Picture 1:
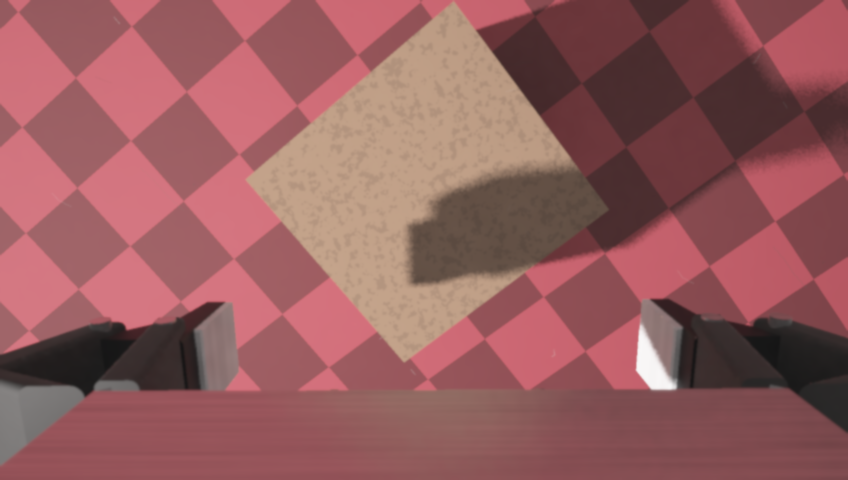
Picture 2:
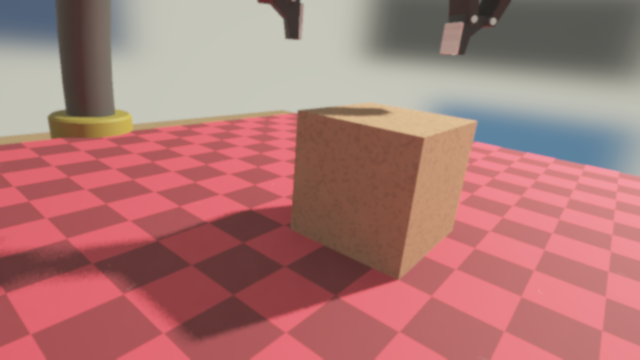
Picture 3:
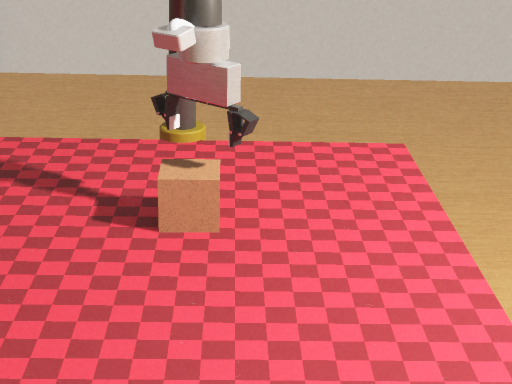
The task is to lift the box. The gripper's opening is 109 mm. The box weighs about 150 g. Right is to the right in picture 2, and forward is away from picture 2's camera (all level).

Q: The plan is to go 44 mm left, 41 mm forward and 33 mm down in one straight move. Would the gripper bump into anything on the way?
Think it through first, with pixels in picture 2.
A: Path of the gripper's tip: [376, 47] to [311, 86]
Height above the table: 123 mm to 90 mm
Nothing is in the way.
Answer: No
